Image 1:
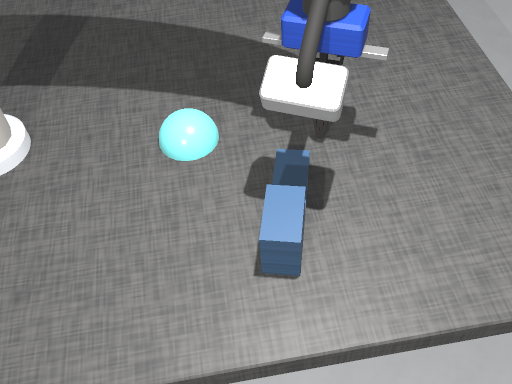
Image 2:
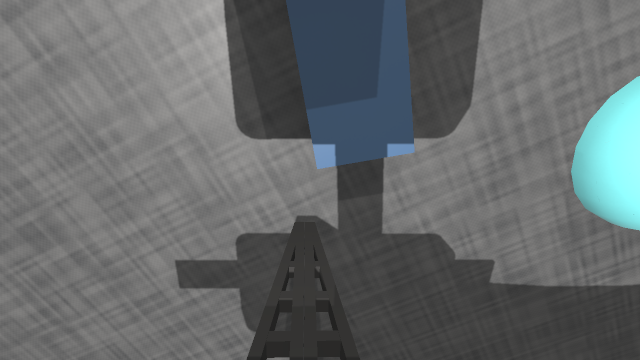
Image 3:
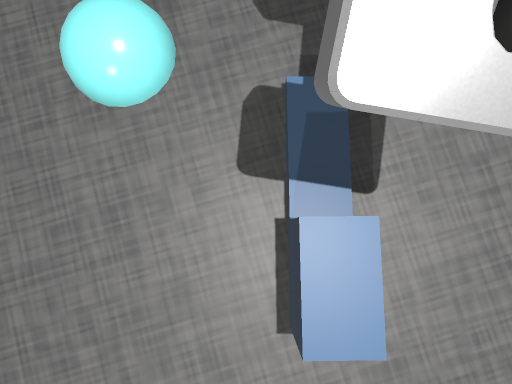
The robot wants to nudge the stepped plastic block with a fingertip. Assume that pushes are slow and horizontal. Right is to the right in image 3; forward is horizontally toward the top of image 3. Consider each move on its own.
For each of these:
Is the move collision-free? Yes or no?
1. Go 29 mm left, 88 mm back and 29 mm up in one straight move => Yes
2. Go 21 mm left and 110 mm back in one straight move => No
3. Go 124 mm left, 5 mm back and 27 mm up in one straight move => Yes
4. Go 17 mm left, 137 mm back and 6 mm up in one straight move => No
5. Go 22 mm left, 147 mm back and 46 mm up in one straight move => No
